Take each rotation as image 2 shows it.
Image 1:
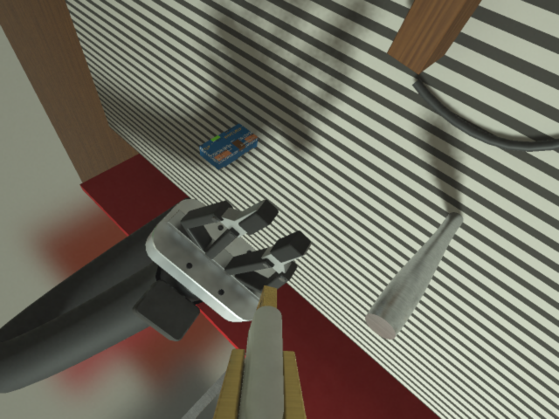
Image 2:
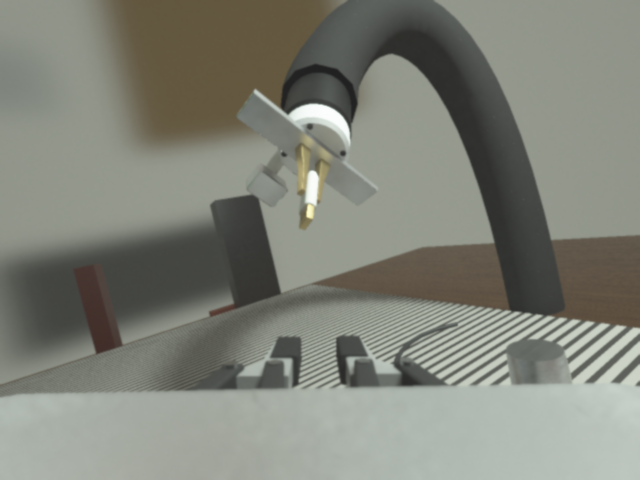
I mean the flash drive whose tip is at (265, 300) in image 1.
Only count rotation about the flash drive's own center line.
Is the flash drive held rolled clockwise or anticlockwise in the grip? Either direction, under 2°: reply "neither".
Anticlockwise
